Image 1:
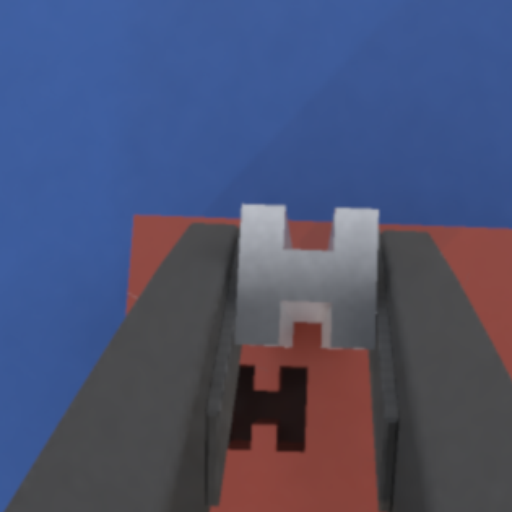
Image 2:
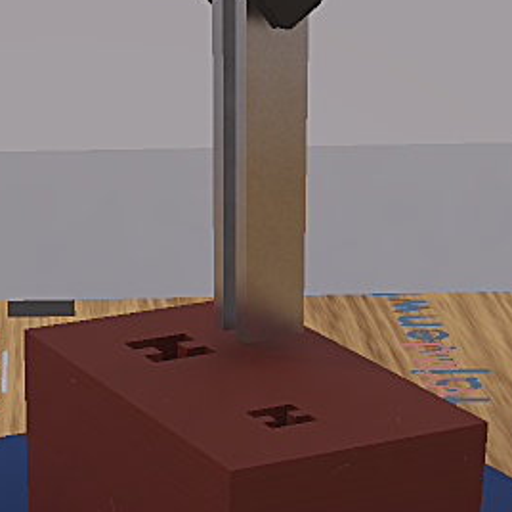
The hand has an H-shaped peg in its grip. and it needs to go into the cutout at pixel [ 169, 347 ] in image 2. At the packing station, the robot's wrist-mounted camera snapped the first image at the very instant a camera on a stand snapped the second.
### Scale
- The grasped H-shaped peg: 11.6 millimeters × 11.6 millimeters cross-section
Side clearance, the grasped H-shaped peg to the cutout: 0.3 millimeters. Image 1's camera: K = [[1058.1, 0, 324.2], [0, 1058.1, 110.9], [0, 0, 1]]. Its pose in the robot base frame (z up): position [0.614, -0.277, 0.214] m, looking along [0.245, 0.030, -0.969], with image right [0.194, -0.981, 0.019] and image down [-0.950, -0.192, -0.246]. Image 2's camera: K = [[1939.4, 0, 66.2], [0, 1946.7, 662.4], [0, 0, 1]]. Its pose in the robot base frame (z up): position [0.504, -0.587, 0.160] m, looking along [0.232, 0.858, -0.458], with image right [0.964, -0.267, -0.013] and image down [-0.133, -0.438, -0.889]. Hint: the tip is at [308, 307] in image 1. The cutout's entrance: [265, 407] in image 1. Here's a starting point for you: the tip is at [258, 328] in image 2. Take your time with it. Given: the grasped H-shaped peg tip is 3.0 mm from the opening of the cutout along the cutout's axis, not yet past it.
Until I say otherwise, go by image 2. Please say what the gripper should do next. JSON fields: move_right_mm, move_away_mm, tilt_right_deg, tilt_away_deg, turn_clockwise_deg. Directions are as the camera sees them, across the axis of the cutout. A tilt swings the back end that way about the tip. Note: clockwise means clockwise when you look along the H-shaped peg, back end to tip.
{"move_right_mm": -15.6, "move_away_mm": -2.0, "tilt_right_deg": 2, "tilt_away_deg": 1, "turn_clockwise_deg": 0}
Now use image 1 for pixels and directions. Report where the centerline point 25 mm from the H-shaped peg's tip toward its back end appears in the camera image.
[308, 300]
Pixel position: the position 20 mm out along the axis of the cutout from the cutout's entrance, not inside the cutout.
[259, 411]
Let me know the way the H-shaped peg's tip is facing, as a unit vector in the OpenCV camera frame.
[-0.01, 0.22, 0.98]
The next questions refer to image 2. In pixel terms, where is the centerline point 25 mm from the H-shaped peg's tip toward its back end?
[259, 187]
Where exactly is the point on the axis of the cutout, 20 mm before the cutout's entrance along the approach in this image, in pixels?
[171, 236]
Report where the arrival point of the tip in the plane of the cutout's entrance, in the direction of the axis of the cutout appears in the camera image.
[257, 345]
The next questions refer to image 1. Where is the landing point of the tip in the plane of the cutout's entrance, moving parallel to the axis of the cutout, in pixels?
[308, 308]
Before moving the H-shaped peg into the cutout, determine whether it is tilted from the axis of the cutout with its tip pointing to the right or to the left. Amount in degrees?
0 degrees
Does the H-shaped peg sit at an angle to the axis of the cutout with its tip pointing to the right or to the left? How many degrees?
0 degrees
